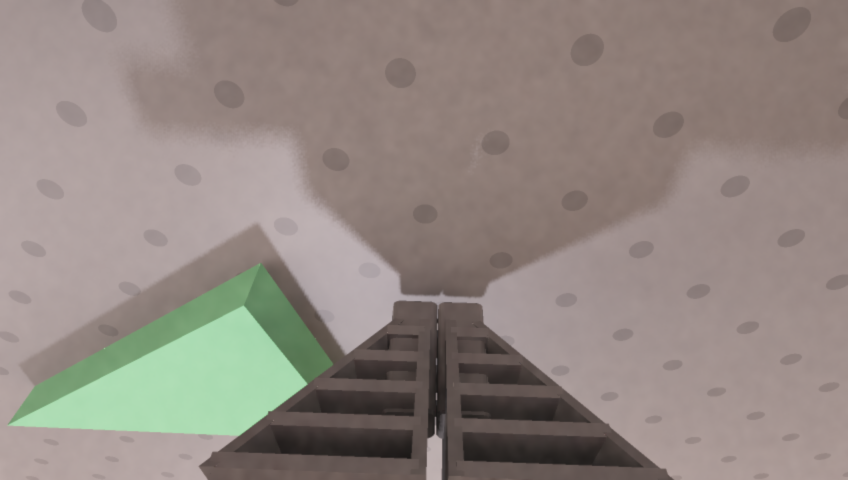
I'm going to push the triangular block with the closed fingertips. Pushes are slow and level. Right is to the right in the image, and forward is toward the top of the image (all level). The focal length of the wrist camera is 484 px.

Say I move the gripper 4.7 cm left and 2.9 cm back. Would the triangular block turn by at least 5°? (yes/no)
yes
